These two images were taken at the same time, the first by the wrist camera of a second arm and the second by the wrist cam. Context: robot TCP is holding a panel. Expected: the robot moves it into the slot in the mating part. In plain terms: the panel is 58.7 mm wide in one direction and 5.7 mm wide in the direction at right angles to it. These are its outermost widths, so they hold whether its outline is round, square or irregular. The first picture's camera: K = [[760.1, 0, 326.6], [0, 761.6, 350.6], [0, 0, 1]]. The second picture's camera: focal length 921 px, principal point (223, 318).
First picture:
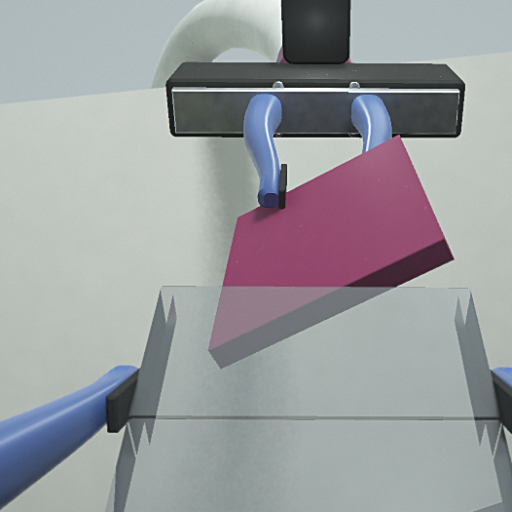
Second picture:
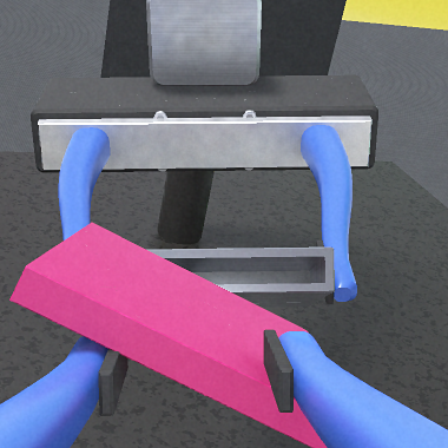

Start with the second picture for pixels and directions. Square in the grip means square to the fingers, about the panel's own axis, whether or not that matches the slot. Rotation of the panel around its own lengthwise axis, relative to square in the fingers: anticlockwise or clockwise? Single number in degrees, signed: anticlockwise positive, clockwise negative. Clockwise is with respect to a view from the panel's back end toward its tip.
-28

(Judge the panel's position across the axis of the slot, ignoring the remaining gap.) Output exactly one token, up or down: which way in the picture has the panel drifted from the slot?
down

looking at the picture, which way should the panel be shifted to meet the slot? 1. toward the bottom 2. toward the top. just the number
2

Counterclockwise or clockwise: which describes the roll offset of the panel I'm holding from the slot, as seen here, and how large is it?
Clockwise, 28°.

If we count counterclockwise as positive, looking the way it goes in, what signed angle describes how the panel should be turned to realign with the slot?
28°

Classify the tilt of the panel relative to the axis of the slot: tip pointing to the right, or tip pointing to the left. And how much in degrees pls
1 degree left

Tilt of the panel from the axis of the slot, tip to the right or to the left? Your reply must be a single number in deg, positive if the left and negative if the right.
1

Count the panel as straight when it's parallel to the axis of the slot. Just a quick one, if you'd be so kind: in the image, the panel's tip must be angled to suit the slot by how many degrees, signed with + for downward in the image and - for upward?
+13°
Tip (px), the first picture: (327, 306)
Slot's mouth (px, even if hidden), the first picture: (316, 307)
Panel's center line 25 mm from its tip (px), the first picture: (325, 262)
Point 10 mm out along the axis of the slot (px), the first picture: (316, 278)
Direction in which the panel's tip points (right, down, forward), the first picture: [0.03, 0.49, -0.87]
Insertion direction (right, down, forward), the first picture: [0.01, 0.68, -0.74]
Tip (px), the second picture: (195, 287)
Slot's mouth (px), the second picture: (206, 271)
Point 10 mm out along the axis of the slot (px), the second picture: (206, 267)
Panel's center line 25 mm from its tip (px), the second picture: (196, 303)
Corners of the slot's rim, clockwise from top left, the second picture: (86, 259), (324, 256), (325, 283), (86, 286)
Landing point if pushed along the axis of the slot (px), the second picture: (196, 289)
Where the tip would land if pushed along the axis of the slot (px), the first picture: (328, 323)

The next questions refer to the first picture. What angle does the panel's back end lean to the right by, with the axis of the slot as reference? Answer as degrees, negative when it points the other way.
-1

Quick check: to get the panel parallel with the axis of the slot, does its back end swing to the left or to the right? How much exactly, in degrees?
1 degree right
